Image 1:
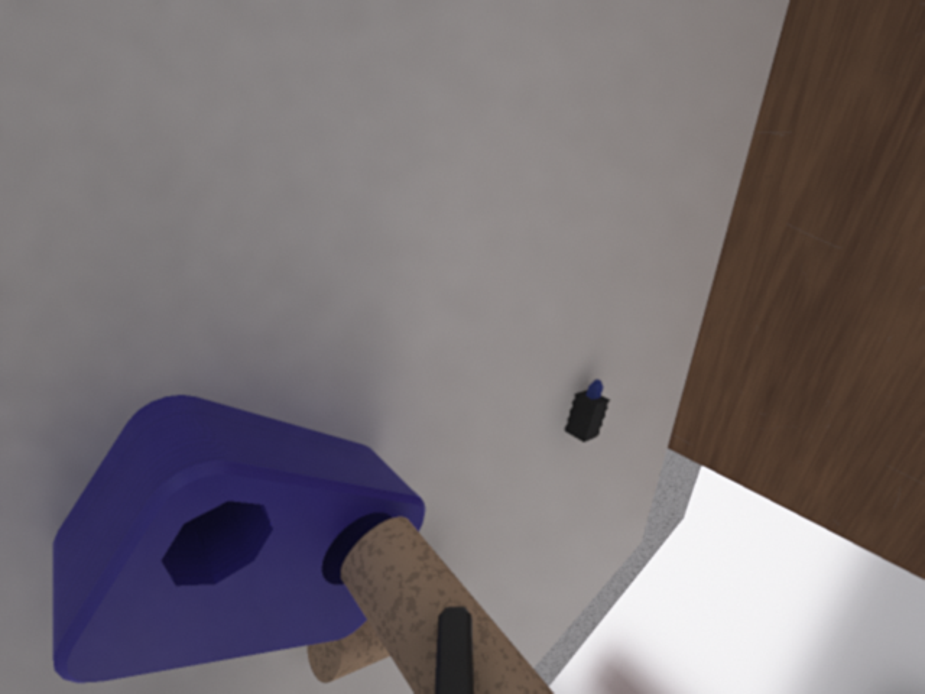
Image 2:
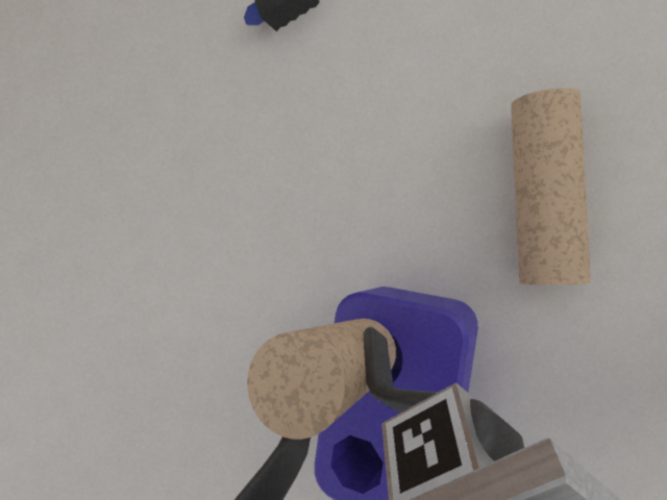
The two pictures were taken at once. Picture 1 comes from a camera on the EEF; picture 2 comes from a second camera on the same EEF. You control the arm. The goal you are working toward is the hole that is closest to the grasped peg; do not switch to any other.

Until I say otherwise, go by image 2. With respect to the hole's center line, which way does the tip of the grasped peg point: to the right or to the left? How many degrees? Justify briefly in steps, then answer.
Tip at (364, 350)
50 mm back along its center line: (315, 374)
If it were straight, that would be at (295, 391)
The difference has a component of 19.4 px to the right
At about 3.7 px/mm, that's 19.4 / 3.7 = 5.2 mm
Its back end leans asin(5.2 / 50) = 6° that way, so its tip points to the left
Answer: Left, 6°
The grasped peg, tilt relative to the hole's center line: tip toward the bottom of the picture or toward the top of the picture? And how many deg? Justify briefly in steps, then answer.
Tip at (364, 350)
50 mm back along its center line: (315, 374)
If it were straight, that would be at (295, 391)
The difference has a component of 19.4 px toward the top of the picture
At about 4.13 px/mm, that's 19.4 / 4.13 = 4.7 mm
Its back end leans asin(4.7 / 50) = 5° that way, so its tip points toward the bottom of the picture
Answer: Down, 5°
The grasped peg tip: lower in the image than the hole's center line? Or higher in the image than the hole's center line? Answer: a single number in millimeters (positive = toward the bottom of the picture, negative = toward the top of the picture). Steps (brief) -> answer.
Tip at (364, 350), hole at (371, 357)
Gap along the axis ≈ 3.4 mm
Pushed straight in, it lands at (367, 349)
Its miss has a component of 7.8 px toward the top of the picture
Scale that way ≈ 2.84 px/mm
Offset = 7.8 / 2.84 = 2.7 mm
Answer: -2.7
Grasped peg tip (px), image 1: (377, 550)
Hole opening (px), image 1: (360, 548)
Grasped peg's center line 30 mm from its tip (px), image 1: (449, 647)
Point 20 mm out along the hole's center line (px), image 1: (402, 603)
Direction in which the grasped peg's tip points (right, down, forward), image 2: [0.29, 0.11, 0.95]
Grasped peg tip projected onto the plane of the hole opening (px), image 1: (371, 542)
